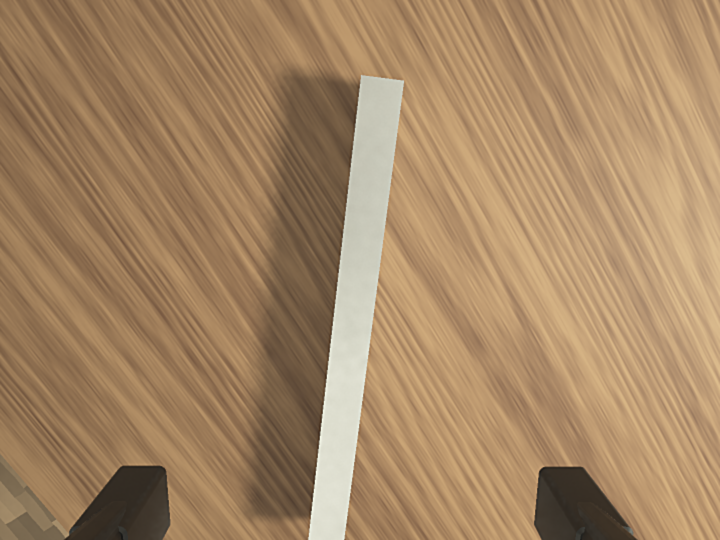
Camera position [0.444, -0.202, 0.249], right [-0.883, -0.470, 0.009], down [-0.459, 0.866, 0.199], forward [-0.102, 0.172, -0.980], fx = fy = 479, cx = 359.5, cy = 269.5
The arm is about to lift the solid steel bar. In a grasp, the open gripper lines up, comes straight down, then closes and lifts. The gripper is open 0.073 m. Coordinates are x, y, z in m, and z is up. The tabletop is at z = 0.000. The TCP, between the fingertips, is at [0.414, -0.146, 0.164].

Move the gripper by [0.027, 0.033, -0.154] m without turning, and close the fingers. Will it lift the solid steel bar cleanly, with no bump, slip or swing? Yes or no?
No

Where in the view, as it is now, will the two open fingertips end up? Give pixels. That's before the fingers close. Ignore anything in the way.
[207, 328] and [348, 329]

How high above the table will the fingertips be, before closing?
0.010 m

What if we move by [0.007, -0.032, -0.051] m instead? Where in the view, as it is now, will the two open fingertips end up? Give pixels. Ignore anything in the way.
[258, 285] and [510, 287]
